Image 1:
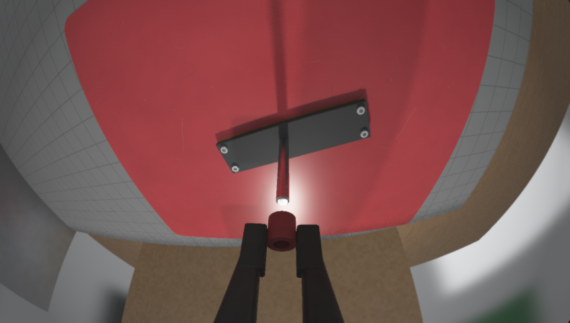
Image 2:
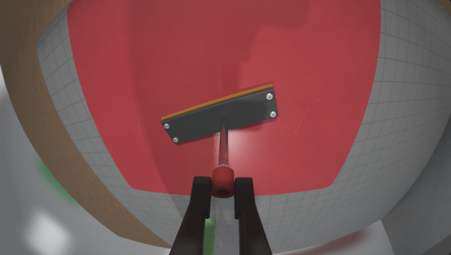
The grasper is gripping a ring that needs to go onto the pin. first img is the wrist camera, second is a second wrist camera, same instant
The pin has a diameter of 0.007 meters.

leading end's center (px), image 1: [282, 218]
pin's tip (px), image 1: [282, 201]
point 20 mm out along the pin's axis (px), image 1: [281, 234]
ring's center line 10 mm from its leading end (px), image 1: [281, 235]
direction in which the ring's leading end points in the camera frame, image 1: [0.02, -0.60, 0.80]
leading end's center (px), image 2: [223, 172]
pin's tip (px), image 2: [223, 168]
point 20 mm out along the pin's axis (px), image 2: [222, 193]
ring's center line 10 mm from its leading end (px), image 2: [222, 185]
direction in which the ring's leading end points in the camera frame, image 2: [0.02, -0.60, 0.80]
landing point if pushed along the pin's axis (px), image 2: [223, 163]
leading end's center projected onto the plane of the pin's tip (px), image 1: [282, 207]
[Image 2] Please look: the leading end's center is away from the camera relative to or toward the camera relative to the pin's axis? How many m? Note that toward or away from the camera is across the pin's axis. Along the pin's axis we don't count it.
0.0047 m toward
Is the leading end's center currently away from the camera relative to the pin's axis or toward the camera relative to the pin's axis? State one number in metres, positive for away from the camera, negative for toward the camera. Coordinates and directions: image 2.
-0.0047
